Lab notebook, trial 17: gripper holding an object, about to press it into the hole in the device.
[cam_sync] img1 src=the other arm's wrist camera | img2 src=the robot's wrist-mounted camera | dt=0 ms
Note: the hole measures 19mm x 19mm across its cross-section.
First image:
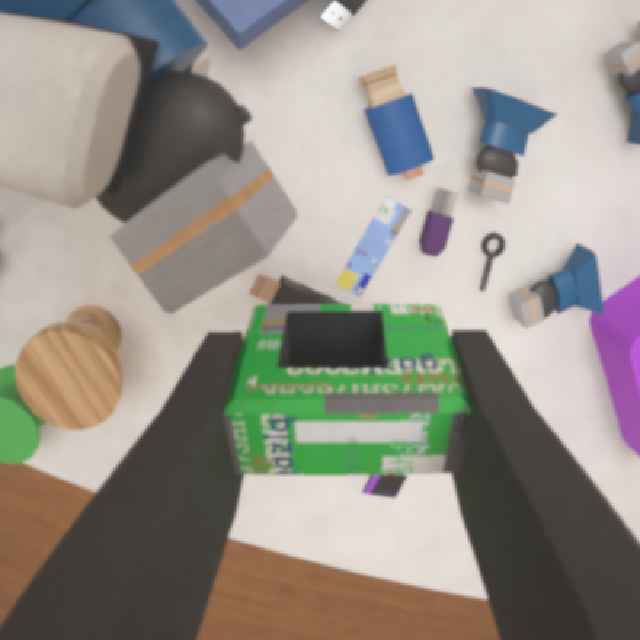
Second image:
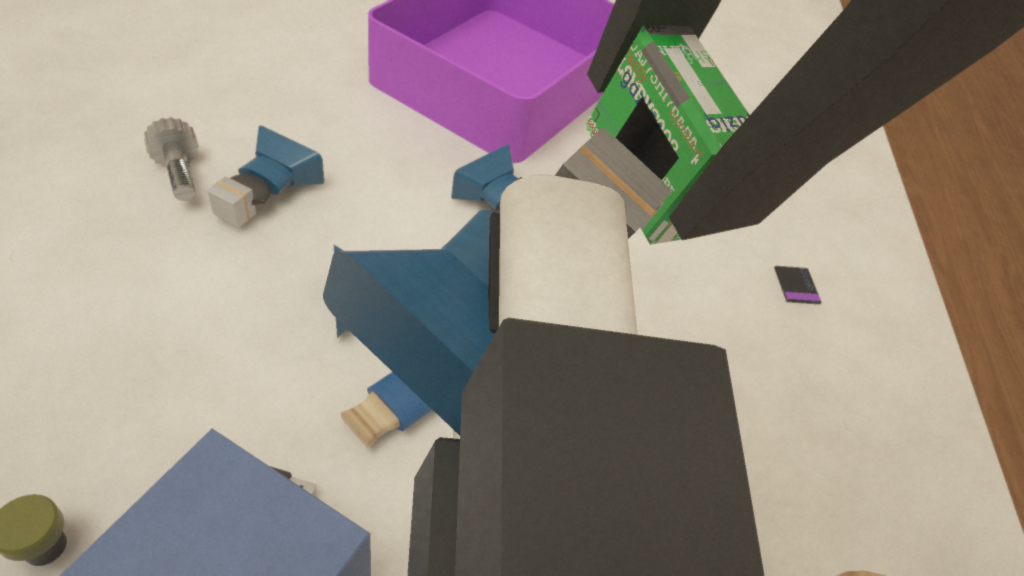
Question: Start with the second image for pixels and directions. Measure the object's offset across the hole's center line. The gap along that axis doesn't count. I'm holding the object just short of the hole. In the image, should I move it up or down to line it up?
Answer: up
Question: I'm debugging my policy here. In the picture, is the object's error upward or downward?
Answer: Downward
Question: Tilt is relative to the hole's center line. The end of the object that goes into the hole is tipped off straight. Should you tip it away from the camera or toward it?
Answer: toward
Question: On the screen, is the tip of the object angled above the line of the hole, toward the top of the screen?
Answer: Yes
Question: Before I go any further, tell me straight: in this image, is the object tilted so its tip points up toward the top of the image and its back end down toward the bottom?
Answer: Yes
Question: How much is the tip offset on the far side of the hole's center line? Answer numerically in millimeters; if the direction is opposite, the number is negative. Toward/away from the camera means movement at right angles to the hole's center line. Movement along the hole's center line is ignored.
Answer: -15.9
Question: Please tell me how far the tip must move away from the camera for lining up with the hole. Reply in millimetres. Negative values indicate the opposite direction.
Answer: 15.9
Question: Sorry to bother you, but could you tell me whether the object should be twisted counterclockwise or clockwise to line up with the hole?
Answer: Counterclockwise
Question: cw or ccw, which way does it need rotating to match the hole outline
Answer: ccw
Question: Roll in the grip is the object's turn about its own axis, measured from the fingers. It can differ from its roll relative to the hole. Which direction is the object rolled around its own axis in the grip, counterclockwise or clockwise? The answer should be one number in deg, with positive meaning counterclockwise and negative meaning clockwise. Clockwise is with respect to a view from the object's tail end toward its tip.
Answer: -7
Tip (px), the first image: (236, 263)
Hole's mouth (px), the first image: (333, 337)
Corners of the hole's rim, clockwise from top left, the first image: (286, 311), (382, 310), (388, 367), (276, 368)
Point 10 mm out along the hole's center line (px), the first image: (332, 288)
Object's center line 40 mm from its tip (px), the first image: (92, 51)
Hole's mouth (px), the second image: (640, 154)
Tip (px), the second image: (617, 181)
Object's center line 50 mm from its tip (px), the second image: (465, 337)
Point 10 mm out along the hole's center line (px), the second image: (607, 157)
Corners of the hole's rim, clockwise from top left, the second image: (641, 96), (679, 157), (639, 209), (606, 150)
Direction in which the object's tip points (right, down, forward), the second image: [0.60, -0.62, 0.51]
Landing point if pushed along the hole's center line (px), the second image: (688, 174)
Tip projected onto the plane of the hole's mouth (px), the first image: (250, 368)
